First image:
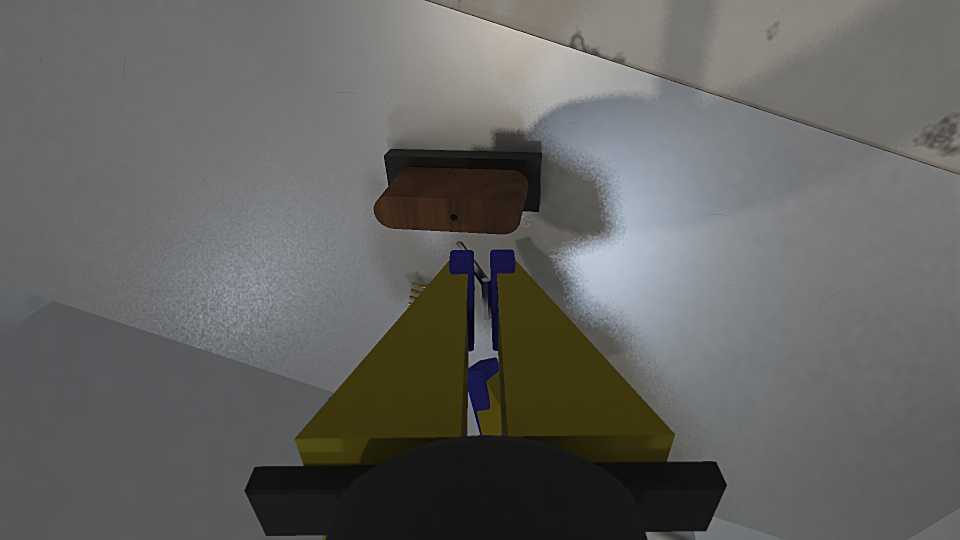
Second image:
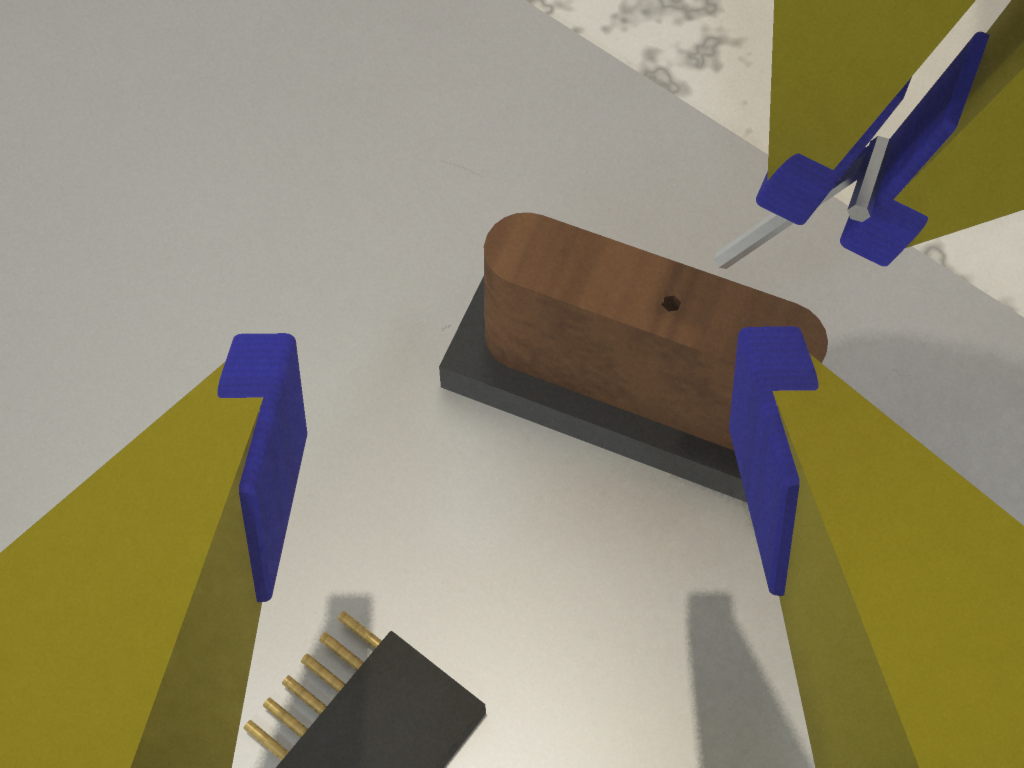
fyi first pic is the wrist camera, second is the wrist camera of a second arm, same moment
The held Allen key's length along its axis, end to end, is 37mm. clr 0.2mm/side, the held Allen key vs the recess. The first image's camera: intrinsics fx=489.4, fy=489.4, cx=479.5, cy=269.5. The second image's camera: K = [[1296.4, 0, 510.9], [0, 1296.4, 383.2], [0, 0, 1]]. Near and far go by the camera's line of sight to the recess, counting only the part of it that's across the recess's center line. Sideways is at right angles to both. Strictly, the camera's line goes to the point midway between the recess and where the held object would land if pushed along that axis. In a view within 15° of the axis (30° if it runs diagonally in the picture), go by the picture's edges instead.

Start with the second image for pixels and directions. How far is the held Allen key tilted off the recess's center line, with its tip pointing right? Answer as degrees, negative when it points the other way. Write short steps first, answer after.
Tip at (720, 261)
30 mm back along its center line: (849, 171)
If it were straight, that would be at (754, 146)
The difference has a component of 100.6 px right
At about 7.2 px/mm, that's 100.6 / 7.2 = 14.0 mm
Its back end leans asin(14.0 / 30) = 28° that way, so its tip points left
Answer: -28
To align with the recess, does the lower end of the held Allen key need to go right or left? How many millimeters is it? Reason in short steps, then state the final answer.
Tip at (720, 261), recess at (671, 303)
Gap along the axis ≈ 19.5 mm
Pushed straight in, it lands at (703, 320)
Its miss has a component of 35.3 px right
Scale that way ≈ 5.77 px/mm
Offset = 35.3 / 5.77 = 6.1 mm
Answer: Left, 6.1 mm
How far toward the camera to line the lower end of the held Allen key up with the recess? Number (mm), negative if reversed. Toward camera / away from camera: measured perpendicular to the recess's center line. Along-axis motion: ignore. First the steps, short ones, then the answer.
The second image: tip at (720, 261), recess at (671, 303)
The first image: tip at (458, 244), recess at (454, 217)
Let g be the gap along the axis, d the offset away from the second image's camera, and s the offset to the right in the second image
s ≈ 6.1 mm
In the second image it looks 8.4 mm out along the axis: 0.52 g + 0.86 d - 0.02 s = 8.4
In the first image it looks 8.4 mm out along the axis: 0.51 g - 0.72 d - 0.47 s = 8.4
Solving: g = 19.5 mm, d = -1.9 mm
Answer: -1.9
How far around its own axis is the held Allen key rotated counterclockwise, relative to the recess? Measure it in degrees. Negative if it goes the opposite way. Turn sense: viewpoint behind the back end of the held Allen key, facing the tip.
-2
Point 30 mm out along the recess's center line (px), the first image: (435, 255)
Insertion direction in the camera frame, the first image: [0.18, -0.55, 0.82]
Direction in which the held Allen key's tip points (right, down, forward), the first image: [-0.28, -0.40, 0.87]
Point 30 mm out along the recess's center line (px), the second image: (695, 205)
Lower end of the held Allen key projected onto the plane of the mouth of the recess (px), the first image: (468, 220)
